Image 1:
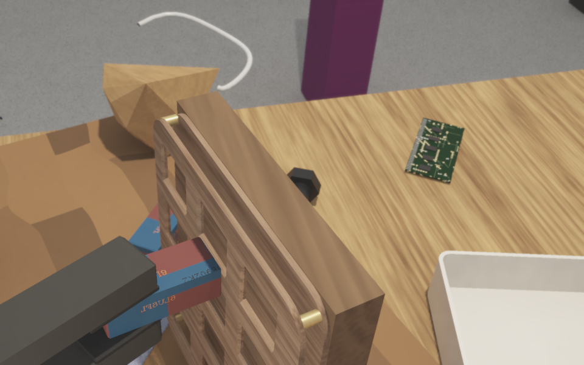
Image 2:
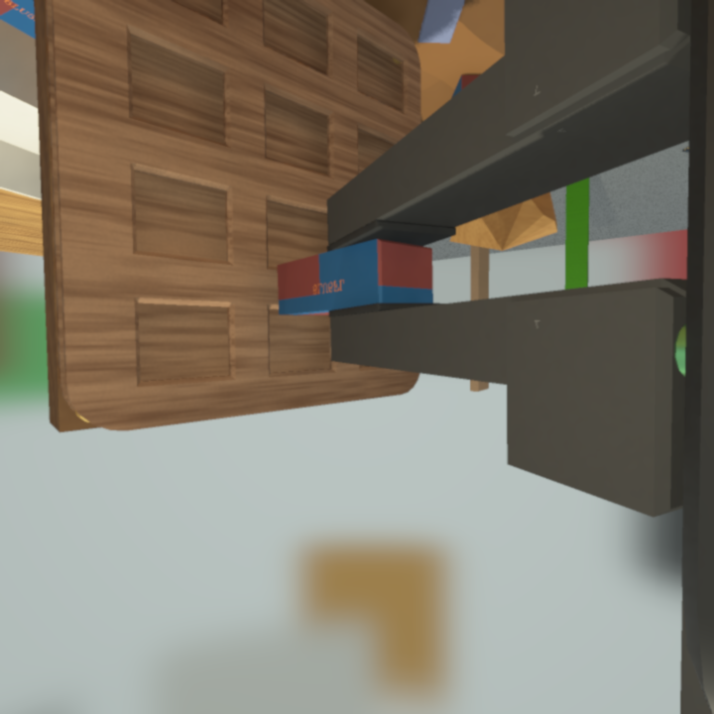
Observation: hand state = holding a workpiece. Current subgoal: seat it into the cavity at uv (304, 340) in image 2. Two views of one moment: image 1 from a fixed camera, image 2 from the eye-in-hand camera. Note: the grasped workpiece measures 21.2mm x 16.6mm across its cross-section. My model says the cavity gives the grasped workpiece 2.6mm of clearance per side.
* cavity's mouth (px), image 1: (211, 237)
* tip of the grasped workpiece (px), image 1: (210, 265)
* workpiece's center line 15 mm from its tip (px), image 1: (178, 277)
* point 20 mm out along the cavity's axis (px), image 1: (165, 252)
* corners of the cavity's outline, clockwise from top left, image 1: (197, 198), (225, 239), (224, 276), (198, 234)
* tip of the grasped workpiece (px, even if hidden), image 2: (303, 291)
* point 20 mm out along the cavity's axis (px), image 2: (340, 340)
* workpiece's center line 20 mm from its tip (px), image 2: (339, 285)
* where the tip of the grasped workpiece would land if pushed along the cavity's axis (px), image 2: (303, 291)
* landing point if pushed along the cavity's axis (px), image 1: (211, 265)
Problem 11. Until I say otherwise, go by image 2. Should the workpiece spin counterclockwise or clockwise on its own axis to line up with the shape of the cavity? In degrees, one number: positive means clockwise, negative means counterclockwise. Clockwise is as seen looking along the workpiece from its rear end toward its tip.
1
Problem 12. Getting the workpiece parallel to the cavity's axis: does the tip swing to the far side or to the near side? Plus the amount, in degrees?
0°
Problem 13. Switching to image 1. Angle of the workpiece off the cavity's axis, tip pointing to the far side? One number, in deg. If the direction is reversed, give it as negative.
0
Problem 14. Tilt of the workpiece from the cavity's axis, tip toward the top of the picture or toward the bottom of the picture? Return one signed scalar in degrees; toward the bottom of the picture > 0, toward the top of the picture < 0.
0
